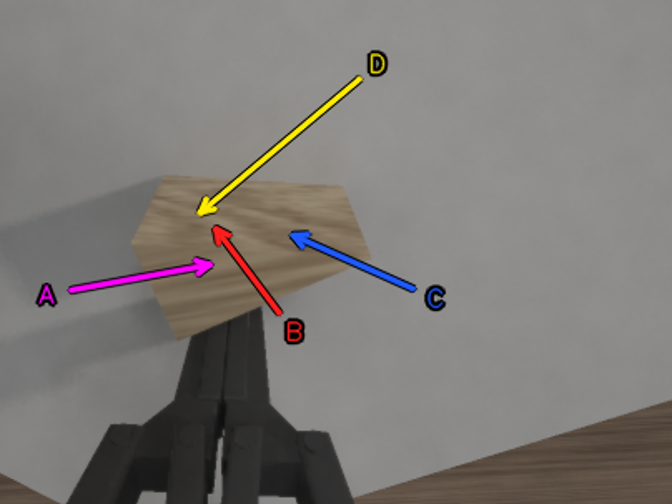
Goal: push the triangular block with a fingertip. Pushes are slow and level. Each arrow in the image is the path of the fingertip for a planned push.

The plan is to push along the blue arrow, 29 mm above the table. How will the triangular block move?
It slides, and turns counterclockwise by about 45° (seen from above).
